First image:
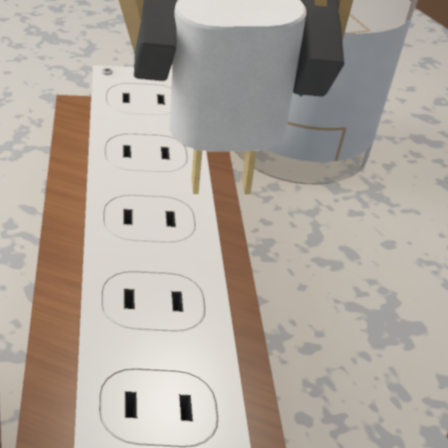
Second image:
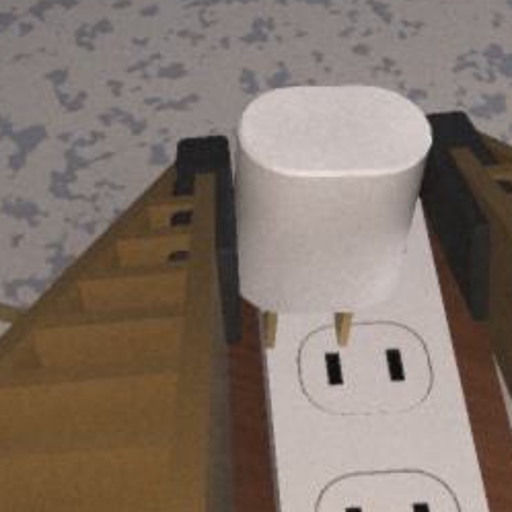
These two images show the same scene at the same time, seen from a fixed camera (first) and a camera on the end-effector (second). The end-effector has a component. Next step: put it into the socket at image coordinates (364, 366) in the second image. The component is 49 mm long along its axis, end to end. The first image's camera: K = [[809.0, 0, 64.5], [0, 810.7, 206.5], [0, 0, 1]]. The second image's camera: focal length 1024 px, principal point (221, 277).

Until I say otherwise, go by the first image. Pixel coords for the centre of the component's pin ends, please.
(220, 187)
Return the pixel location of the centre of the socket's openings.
(153, 300)
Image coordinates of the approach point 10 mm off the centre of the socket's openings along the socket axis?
(156, 272)
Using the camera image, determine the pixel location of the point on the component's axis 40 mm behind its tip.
(235, 45)
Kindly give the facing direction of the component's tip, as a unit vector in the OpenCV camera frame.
[0.04, 0.76, 0.65]
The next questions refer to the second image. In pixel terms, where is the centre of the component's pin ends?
(304, 333)
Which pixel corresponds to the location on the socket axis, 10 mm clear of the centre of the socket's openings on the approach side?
(368, 340)
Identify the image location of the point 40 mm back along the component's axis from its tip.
(327, 174)
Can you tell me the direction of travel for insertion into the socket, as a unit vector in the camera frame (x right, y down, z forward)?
[0.03, 0.59, 0.80]
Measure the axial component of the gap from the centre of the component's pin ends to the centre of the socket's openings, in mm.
30.2 mm
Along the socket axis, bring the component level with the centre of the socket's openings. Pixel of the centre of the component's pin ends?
(299, 416)
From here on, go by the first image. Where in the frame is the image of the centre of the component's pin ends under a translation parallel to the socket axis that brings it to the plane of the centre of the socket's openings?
(204, 275)
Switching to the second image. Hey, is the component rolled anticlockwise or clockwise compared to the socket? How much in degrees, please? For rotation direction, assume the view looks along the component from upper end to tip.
0°
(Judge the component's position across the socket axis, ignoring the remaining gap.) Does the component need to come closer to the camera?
No.
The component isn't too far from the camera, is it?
No, it isn't.
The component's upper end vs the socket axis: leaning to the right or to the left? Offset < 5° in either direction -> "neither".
neither
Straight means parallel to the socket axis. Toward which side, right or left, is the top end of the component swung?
right
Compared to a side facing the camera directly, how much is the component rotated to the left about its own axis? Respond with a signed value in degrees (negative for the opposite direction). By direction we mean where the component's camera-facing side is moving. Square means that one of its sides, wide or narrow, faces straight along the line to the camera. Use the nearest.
-13
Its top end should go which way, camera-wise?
Toward the camera.
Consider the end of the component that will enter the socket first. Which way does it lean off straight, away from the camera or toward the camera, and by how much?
Toward the camera, 3°
